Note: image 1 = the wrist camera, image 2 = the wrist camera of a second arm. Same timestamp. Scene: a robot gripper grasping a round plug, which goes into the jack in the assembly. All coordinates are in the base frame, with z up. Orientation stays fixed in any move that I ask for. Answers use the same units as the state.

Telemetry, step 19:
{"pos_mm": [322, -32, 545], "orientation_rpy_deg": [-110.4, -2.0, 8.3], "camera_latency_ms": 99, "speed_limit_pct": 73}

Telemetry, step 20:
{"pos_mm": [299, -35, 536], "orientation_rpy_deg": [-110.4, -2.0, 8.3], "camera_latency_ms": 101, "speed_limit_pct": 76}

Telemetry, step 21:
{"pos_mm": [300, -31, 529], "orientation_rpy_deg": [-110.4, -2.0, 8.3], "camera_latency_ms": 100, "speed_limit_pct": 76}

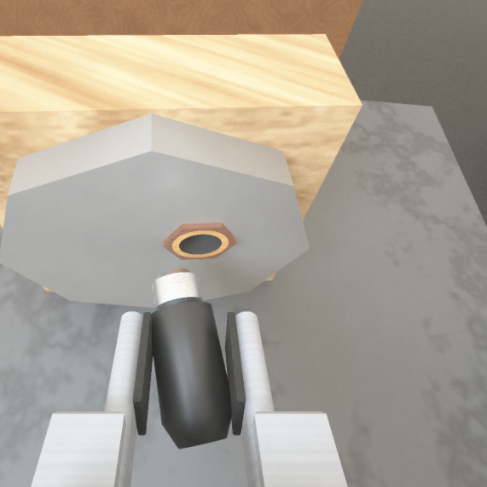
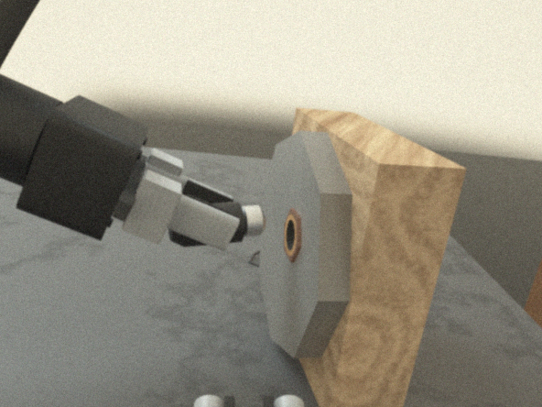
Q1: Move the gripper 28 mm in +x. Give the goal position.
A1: [328, -31, 529]
